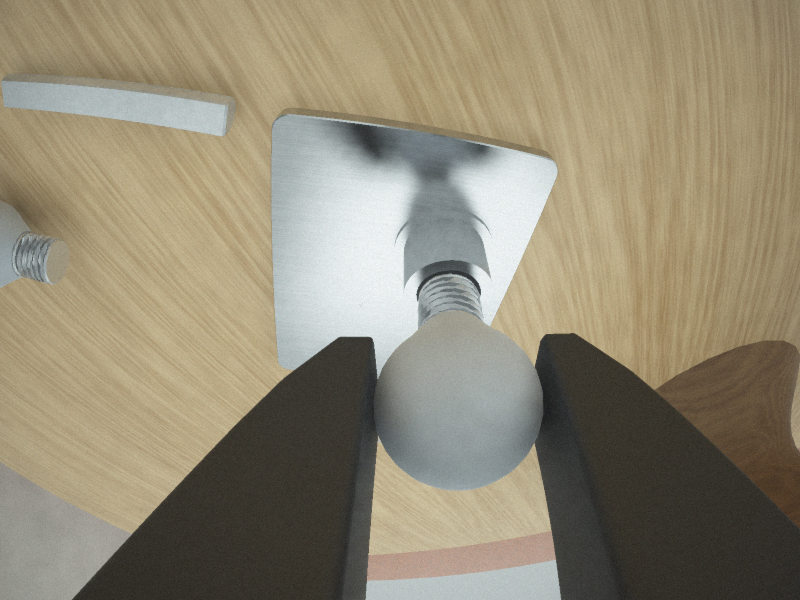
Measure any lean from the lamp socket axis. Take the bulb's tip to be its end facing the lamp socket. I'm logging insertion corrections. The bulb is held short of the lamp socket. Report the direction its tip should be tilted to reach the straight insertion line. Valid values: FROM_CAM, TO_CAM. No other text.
TO_CAM

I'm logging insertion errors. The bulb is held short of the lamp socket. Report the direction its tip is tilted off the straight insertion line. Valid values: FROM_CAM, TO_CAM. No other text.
FROM_CAM

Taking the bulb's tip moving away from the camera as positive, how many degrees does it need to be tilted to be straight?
-9°
